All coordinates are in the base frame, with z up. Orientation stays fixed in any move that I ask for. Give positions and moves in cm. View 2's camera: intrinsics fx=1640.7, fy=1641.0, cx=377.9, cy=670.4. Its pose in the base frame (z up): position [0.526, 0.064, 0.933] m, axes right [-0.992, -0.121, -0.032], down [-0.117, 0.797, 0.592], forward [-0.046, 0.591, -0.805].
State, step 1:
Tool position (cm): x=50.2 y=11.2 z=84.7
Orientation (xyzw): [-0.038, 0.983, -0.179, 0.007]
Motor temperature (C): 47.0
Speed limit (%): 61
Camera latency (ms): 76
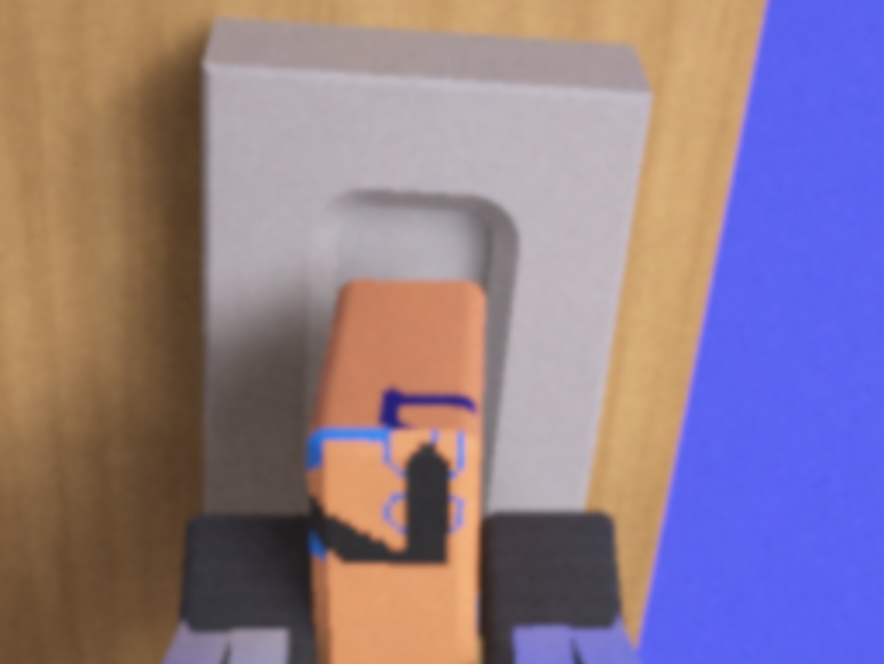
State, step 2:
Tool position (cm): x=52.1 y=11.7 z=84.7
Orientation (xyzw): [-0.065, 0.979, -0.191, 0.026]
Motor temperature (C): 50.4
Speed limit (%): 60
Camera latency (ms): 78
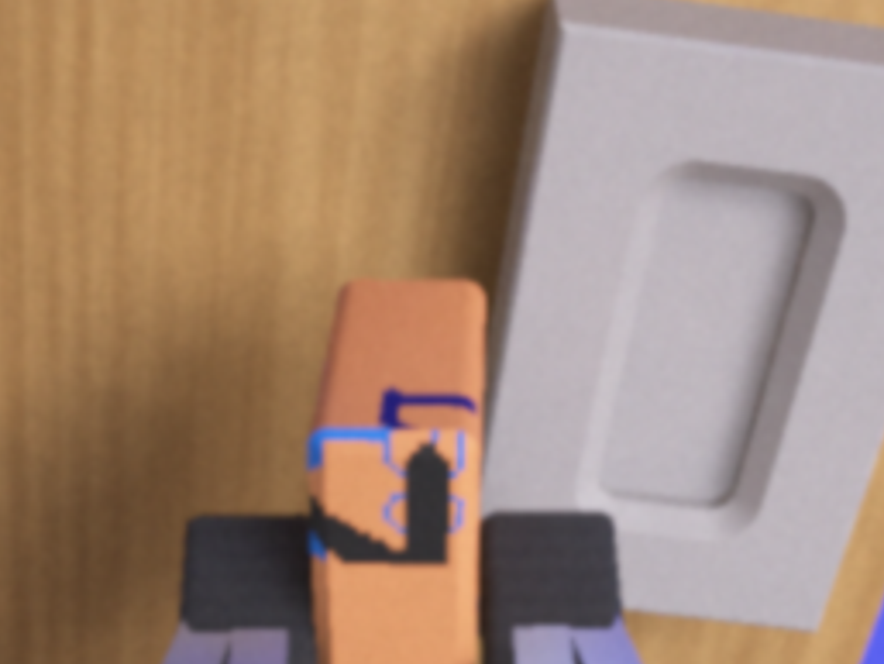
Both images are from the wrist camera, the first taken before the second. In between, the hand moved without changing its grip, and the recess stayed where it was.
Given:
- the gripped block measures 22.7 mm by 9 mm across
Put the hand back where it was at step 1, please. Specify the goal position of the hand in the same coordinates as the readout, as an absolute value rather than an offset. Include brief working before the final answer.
Now at x=52.1 y=11.7 z=84.7
Move by x=-1.9 y=-0.5 z=0.0
x: 52.1 - 1.9 = 50.2
y: 11.7 - 0.5 = 11.2
z: 84.7 + 0.0 = 84.7
So: x=50.2 y=11.2 z=84.7
